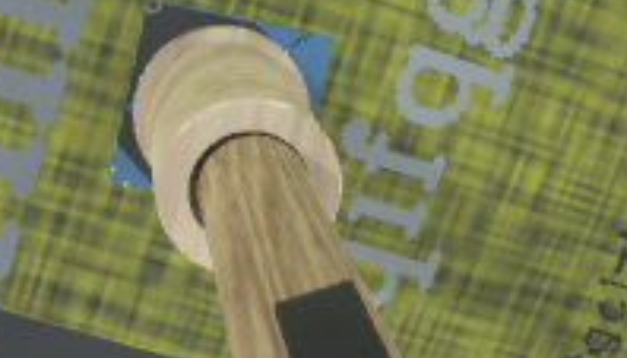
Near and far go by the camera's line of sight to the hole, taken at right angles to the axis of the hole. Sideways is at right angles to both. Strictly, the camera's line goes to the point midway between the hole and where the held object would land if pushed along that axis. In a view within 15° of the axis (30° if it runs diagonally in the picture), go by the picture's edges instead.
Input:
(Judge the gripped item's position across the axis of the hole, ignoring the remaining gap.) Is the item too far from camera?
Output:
No
